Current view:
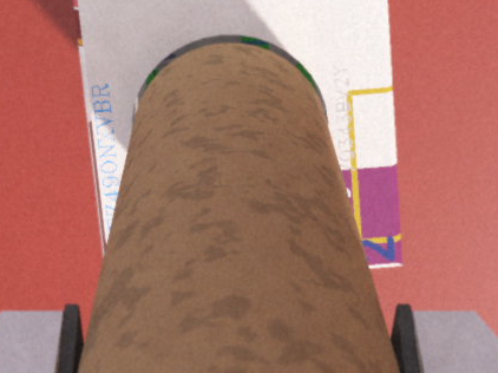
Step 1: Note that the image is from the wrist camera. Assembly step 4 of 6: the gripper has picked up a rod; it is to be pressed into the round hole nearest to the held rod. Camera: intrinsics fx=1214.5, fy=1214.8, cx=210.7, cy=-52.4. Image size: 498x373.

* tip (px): (230, 137)
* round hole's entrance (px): (229, 129)
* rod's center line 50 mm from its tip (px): (236, 339)
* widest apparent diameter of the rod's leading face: 194 px
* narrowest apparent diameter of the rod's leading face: 185 px
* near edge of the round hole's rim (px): (226, 34)
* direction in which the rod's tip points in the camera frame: [0.01, -0.16, 0.99]
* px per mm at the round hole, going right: 8.2
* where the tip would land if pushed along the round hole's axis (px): (229, 129)

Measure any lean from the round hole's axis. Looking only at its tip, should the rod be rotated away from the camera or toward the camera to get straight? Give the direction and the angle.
Toward the camera, 4°

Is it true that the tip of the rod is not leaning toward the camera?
Yes

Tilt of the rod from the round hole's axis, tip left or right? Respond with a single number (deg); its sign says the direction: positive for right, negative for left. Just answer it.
0
